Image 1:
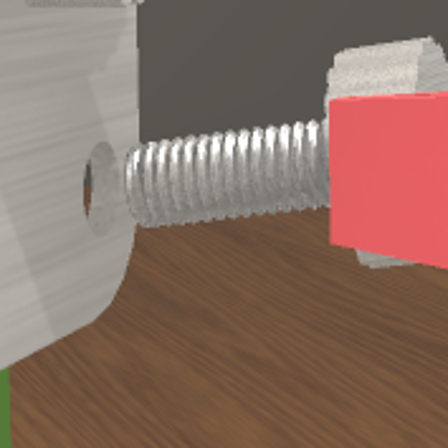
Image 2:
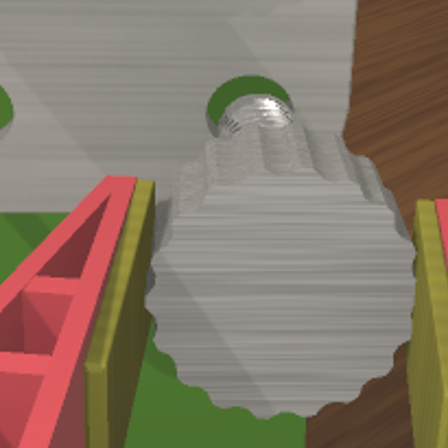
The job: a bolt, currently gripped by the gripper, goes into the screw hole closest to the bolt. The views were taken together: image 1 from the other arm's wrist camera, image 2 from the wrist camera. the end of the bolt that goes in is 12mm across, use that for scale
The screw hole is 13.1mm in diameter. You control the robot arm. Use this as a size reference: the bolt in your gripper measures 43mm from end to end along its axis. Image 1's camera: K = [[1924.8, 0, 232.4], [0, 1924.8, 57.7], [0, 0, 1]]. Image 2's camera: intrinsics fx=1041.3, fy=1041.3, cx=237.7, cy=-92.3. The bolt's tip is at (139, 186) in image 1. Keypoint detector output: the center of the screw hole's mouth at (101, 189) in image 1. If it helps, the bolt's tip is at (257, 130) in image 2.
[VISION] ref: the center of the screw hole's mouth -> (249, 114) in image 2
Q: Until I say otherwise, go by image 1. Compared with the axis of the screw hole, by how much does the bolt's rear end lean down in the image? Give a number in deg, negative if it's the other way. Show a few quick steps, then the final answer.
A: Tip at (139, 186)
20 mm back along its center line: (278, 168)
If it were straight, that would be at (280, 190)
The difference has a component of 21.6 px up in the image
At about 7.54 px/mm, that's 21.6 / 7.54 = 2.9 mm
Its rear end leans asin(2.9 / 20) = 8° that way, so its tip points down in the image
=> -8
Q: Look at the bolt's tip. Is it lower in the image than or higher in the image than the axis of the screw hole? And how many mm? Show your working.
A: Tip at (139, 186), screw hole at (101, 189)
Gap along the axis ≈ 5.2 mm
Pushed straight in, it lands at (104, 185)
Its miss has a component of 3.9 px up in the image
Scale that way ≈ 7.33 px/mm
Offset = 3.9 / 7.33 = 0.5 mm
=> Higher, 0.5 mm
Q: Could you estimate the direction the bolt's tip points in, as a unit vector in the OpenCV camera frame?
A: [-0.94, 0.14, 0.32]
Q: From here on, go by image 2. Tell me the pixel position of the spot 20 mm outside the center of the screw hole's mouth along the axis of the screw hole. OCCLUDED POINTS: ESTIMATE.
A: (257, 193)
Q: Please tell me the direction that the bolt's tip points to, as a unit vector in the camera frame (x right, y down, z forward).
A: [-0.05, -0.19, 0.98]
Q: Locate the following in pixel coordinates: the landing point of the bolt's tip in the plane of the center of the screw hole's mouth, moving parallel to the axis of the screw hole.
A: (255, 112)
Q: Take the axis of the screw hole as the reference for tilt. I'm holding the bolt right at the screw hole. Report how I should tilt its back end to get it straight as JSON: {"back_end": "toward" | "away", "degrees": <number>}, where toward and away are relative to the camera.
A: {"back_end": "away", "degrees": 8}
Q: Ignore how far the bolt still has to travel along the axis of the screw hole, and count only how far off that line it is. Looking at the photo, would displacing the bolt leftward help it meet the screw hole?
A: Yes
